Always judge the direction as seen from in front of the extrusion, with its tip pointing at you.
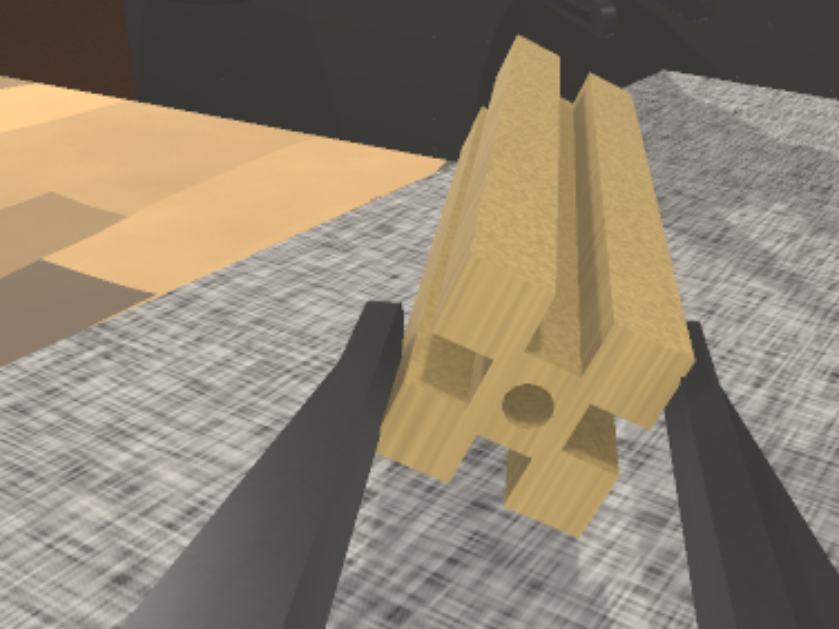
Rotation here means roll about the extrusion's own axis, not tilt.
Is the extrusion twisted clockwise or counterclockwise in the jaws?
Counterclockwise

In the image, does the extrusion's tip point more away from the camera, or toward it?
Away

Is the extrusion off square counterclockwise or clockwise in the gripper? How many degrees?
24° counterclockwise
